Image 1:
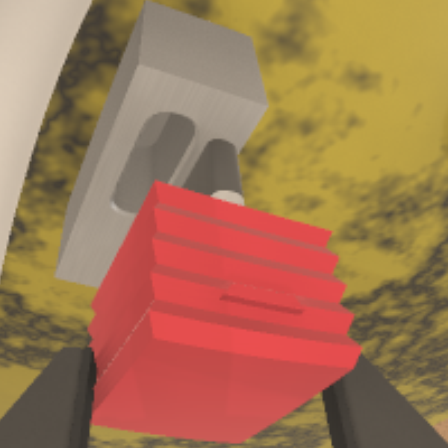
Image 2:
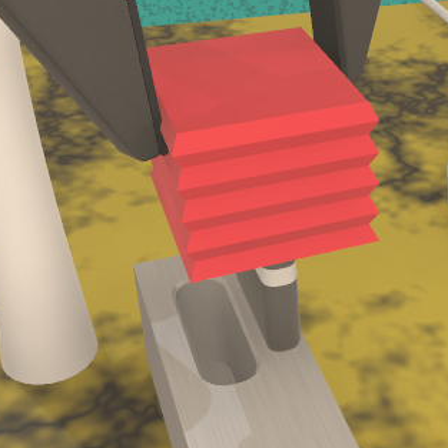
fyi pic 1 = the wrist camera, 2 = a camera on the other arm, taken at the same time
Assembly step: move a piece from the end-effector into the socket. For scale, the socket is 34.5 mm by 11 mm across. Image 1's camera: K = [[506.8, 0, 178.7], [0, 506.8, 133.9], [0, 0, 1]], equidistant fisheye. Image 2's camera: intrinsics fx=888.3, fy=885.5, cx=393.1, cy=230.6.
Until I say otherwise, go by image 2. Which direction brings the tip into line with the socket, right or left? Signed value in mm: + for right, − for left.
-11

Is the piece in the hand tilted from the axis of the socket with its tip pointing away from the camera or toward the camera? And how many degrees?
toward, 2.3 degrees

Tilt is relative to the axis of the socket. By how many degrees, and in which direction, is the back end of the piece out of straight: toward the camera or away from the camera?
2.3°, away from the camera

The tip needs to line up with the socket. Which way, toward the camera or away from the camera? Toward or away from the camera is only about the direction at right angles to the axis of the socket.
toward

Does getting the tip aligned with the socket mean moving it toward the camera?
yes

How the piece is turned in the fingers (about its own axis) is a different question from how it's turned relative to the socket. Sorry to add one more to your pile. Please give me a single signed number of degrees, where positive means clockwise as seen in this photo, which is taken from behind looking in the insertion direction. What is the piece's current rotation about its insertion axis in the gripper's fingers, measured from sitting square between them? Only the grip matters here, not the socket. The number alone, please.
22.3

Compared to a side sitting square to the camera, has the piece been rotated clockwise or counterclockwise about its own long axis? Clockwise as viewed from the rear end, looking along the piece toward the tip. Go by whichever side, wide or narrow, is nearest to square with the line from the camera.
counterclockwise

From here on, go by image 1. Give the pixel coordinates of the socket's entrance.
(151,170)

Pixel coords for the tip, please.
(198,184)

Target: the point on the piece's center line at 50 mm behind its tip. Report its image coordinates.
(206,379)

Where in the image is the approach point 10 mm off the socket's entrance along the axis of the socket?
(149,202)

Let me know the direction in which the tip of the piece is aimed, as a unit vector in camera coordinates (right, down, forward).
[0.00, -0.61, 0.79]

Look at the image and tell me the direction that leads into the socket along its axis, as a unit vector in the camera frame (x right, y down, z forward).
[-0.01, -0.65, 0.76]

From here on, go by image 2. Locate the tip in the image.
(267,309)

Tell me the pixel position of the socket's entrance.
(214,325)

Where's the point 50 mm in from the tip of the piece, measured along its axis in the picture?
(248,97)

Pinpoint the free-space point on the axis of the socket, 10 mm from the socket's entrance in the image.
(211,289)

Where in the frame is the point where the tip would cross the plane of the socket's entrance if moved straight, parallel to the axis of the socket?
(267,312)

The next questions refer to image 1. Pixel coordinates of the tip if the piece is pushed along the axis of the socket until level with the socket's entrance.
(198,181)
